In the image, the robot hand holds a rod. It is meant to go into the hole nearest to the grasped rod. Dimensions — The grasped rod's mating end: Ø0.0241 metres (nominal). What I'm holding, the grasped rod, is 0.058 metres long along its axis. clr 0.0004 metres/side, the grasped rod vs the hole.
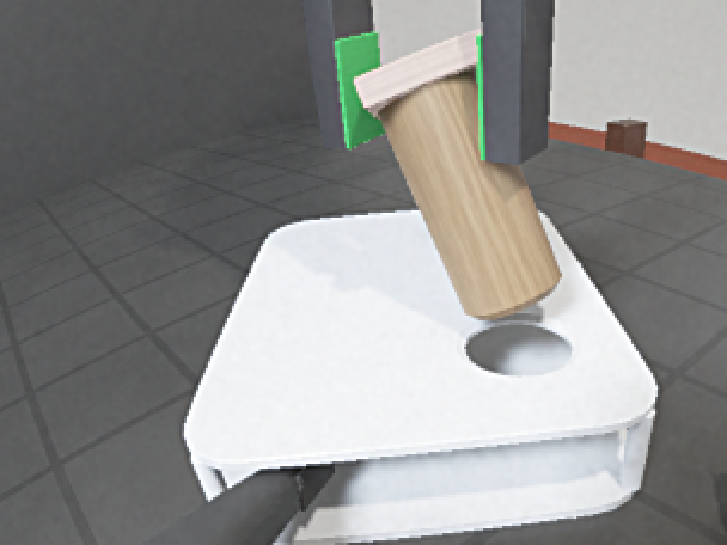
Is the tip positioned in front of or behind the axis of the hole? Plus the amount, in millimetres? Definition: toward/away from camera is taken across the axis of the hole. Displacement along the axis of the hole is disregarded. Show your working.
Tip at (515, 300), hole at (518, 342)
Gap along the axis ≈ 7.6 mm
Pushed straight in, it lands at (515, 328)
Its miss has a component of 13.1 px away from the viewer
Scale that way ≈ 2.16 px/mm
Offset = 13.1 / 2.16 = 6.1 mm
Answer: behind, 6.1 mm
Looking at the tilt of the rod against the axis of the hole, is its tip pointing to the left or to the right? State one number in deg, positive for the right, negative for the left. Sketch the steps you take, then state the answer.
Tip at (515, 300)
50 mm back along its center line: (431, 96)
If it were straight, that would be at (521, 80)
The difference has a component of 92.7 px to the left
At about 4.84 px/mm, that's 92.7 / 4.84 = 19.2 mm
Its rear end leans asin(19.2 / 50) = 23° that way, so its tip points to the right
Answer: 23
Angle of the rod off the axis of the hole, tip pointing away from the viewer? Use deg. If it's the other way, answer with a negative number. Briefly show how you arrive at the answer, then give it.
If it were straight, the rod would be seen about 63° from end-on
It's seen about 75° from end-on
Its rear end leans 75 - 63 = 12° away from the viewer, so its tip points toward the viewer
Answer: -12
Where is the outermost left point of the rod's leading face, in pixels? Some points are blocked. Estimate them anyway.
(475, 315)
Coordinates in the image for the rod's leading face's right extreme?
(556, 285)
